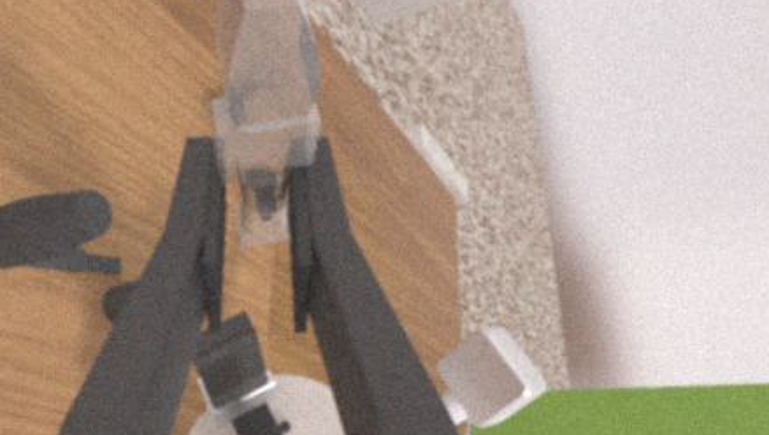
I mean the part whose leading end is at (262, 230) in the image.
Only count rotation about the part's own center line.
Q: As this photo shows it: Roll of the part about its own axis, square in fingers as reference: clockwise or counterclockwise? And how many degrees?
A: 10 degrees counterclockwise
